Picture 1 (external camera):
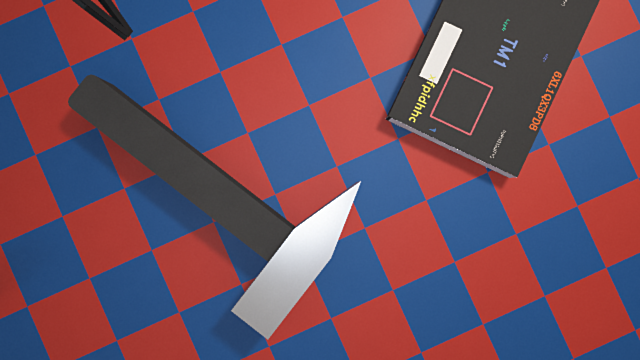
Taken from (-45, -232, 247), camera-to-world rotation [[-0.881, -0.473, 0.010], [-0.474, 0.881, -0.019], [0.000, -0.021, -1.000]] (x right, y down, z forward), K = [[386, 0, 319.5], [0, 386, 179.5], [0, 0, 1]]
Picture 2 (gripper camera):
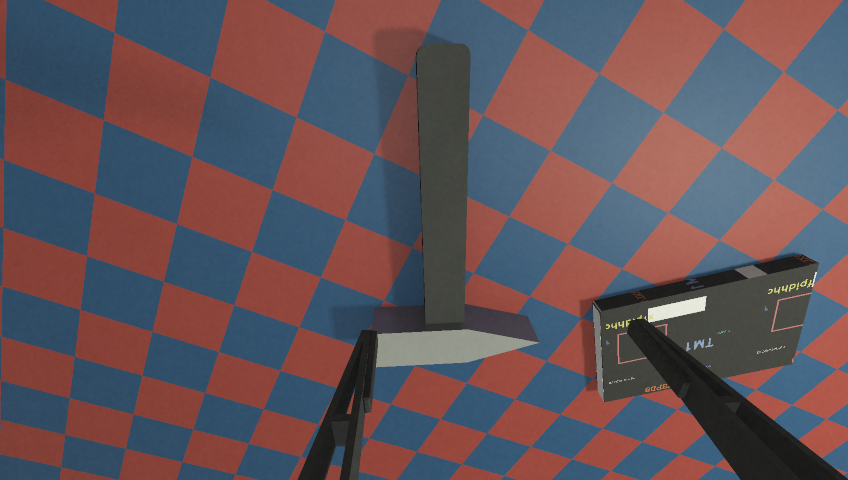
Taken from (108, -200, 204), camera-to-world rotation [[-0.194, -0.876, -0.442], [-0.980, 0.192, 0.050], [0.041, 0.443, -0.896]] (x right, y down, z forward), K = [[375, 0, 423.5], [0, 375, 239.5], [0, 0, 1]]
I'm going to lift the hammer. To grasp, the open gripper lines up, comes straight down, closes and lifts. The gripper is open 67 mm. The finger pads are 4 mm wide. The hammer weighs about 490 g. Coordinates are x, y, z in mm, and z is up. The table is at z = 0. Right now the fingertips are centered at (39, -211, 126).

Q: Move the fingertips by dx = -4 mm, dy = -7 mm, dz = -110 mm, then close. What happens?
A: It swings in the fingers, since they grip too far from its center of mass.

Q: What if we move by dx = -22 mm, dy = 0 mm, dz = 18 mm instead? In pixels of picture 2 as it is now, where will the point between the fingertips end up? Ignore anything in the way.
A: (529, 444)

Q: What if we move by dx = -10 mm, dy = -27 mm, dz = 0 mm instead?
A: (603, 341)

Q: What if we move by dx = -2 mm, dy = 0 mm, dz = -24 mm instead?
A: (487, 287)

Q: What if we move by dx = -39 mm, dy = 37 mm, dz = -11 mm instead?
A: (402, 417)

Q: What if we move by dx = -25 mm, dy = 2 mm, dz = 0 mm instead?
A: (507, 397)

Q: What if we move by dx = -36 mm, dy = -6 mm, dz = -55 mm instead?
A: (495, 310)

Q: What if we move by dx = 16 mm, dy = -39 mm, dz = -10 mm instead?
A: (634, 232)

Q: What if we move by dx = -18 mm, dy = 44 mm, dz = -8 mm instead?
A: (364, 382)
